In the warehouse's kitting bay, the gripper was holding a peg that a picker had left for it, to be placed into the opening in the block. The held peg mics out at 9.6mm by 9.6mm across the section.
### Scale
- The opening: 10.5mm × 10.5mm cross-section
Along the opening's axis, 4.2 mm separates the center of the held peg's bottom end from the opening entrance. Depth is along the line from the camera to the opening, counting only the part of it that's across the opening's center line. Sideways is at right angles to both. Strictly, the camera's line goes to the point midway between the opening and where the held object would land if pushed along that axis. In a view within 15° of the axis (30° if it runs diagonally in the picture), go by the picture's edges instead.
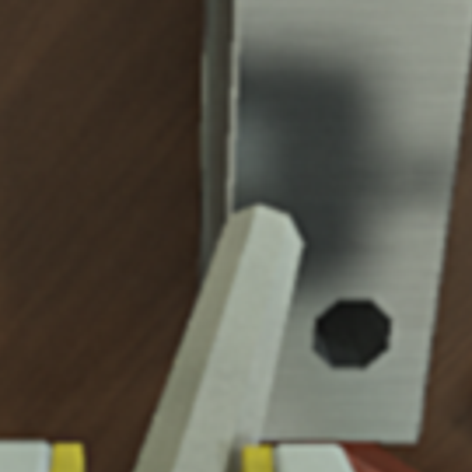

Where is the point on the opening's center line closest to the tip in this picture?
(357, 347)
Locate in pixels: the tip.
(260, 242)
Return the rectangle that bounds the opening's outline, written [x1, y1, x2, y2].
[312, 298, 391, 369]
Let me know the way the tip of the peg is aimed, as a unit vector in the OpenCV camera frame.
[0.20, -0.56, 0.81]
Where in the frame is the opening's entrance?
(352, 334)
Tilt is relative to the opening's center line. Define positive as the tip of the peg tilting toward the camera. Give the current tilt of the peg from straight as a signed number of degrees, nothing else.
5
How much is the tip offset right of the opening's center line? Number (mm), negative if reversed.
-7
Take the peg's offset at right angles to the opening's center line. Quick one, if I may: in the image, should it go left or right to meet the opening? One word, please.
right
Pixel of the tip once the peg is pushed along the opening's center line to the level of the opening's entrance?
(257, 231)
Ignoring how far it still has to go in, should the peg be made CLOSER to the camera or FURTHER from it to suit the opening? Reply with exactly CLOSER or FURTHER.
FURTHER
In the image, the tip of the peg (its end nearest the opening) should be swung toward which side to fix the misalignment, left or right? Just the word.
left
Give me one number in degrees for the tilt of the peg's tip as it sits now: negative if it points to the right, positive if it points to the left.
-16°
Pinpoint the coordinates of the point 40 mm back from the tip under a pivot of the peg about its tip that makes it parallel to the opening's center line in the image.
(303, 394)
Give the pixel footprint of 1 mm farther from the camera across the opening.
6.6
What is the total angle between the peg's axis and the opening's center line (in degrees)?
16°
